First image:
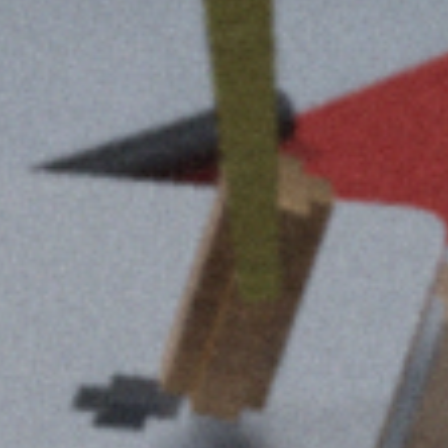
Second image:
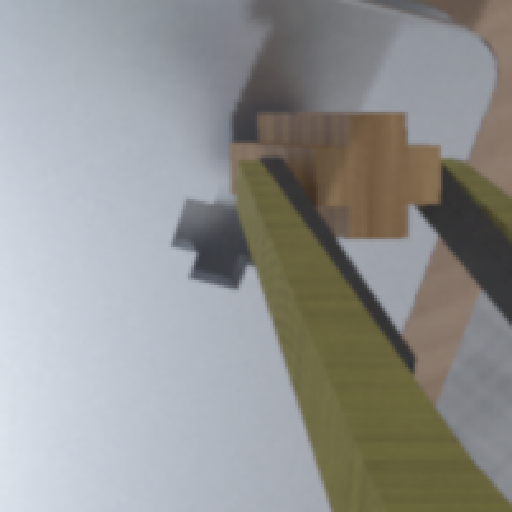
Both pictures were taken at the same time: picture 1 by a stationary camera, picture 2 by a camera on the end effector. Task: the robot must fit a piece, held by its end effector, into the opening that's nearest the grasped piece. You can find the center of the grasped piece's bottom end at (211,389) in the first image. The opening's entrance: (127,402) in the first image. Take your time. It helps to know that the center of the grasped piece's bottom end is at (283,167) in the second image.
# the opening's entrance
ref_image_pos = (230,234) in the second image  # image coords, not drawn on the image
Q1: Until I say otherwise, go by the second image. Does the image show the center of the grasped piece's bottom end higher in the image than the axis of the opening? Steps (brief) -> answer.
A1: Tip at (283,167), opening at (230,234)
Gap along the axis ≈ 3.7 mm
Pushed straight in, it lands at (274,156)
Its miss has a component of 78.2 px up in the image
Scale that way ≈ 8.87 px/mm
Offset = 78.2 / 8.87 = 8.8 mm
Final answer: yes
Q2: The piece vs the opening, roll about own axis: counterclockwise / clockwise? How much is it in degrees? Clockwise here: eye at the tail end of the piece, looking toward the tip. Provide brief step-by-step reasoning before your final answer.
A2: Across its tip, its midline runs from (282,113) to (284,221)
Matched to the opening, that would run from (296,114) to (270,220)
So it's rolled about 15° counterclockwise
Final answer: 15 degrees counterclockwise
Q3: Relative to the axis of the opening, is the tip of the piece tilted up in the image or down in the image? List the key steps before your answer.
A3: Tip at (283,167)
20 mm back along its center line: (351,173)
If it were straight, that would be at (338,231)
The difference has a component of 55.5 px up in the image
At about 10.17 px/mm, that's 55.5 / 10.17 = 5.5 mm
Its tail end leans asin(5.5 / 20) = 16° that way, so its tip points down in the image
Final answer: down
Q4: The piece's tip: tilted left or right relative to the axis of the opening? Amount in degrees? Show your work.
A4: Tip at (283,167)
20 mm back along its center line: (351,173)
If it were straight, that would be at (338,231)
The difference has a component of 11.1 px right
At about 10.67 px/mm, that's 11.1 / 10.67 = 1.0 mm
Its tail end leans asin(1.0 / 20) = 3° that way, so its tip points left
Final answer: 3 degrees left
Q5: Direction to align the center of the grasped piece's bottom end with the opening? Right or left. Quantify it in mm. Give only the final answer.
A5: 4.2 mm left
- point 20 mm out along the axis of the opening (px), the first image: (125,239)
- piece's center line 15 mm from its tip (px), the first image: (249,274)
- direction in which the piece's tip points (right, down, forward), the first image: [-0.31, 0.79, 0.53]
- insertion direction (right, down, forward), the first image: [-0.03, 0.84, 0.54]
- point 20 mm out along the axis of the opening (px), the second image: (277,304)
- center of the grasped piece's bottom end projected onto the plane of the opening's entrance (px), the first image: (211,419)
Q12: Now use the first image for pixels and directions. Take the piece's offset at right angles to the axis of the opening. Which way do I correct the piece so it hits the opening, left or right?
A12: left
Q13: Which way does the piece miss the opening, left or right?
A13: right
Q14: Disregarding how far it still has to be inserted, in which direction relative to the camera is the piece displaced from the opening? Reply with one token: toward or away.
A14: toward
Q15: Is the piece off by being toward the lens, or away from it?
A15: Toward the lens, 3.7 mm.
